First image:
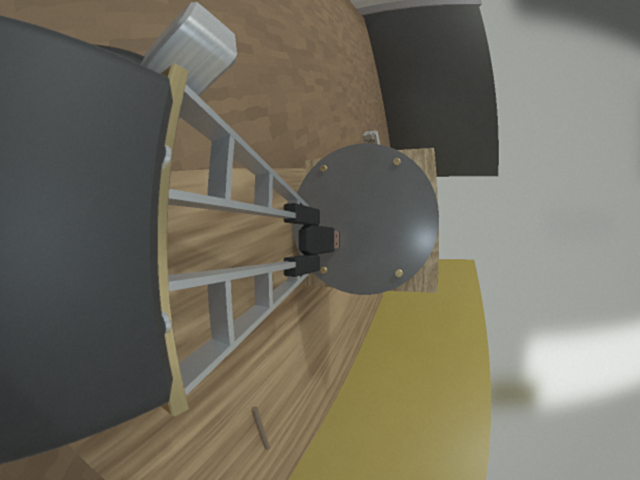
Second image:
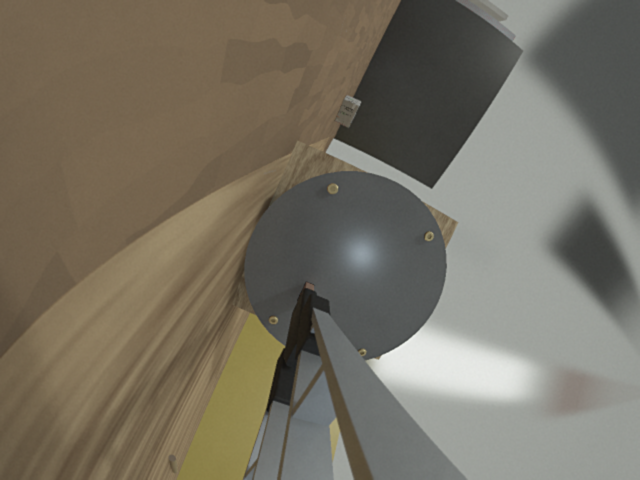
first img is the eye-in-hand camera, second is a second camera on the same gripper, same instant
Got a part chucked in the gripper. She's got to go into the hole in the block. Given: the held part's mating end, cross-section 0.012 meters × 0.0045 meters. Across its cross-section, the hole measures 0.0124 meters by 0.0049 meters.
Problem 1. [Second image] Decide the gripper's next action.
It's lined up and straight, so push it straight in.
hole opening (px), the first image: (336, 239)
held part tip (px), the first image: (336, 239)
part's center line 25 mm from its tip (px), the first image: (322, 239)
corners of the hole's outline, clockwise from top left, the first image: (333, 231), (339, 231), (339, 248), (333, 248)
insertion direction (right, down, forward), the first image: [0.41, 0.00, 0.91]
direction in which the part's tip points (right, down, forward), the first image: [0.41, 0.00, 0.91]
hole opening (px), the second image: (305, 293)
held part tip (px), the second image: (305, 293)
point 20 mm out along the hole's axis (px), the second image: (303, 311)
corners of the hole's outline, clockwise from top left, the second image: (305, 281), (314, 284), (305, 304), (296, 300)
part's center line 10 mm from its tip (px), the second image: (304, 301)
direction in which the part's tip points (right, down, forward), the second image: [0.00, -0.22, 0.98]
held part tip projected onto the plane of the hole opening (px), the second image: (305, 293)
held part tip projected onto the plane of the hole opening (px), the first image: (336, 239)
